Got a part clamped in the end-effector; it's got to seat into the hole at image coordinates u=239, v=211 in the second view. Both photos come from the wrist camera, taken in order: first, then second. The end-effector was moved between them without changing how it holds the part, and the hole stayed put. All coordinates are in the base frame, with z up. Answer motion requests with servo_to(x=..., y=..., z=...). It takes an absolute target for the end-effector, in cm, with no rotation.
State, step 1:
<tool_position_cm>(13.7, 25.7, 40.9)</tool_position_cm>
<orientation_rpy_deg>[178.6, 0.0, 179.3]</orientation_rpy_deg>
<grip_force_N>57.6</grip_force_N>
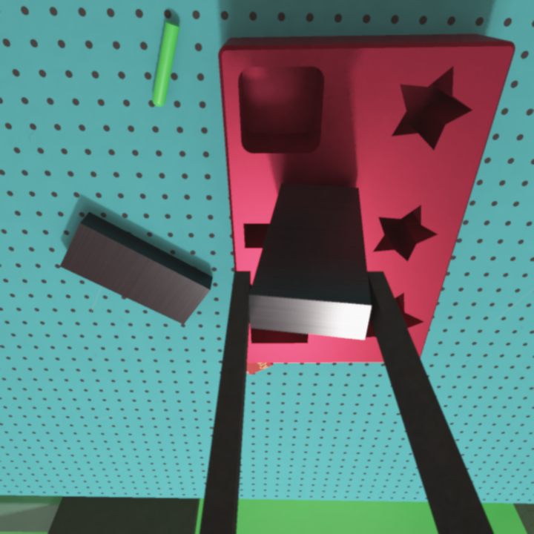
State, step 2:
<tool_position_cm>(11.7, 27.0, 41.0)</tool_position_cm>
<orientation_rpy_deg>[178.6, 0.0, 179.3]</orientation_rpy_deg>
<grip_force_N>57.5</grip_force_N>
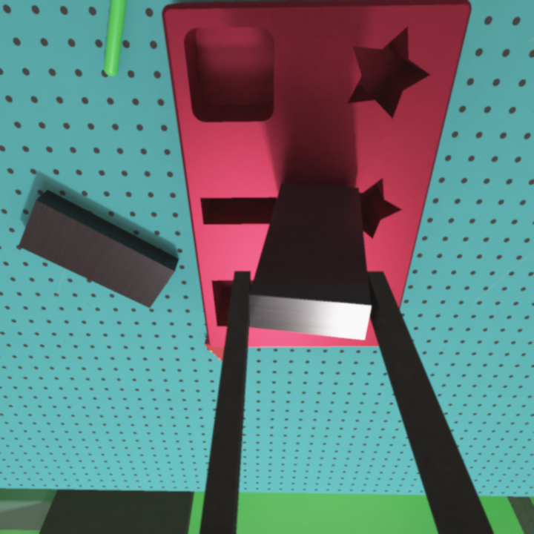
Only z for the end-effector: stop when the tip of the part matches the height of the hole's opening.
servo_to(x=11.7, y=27.0, z=40.6)
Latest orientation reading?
[178.6, 0.0, 179.3]
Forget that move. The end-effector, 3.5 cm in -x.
servo_to(x=8.2, y=27.0, z=41.0)
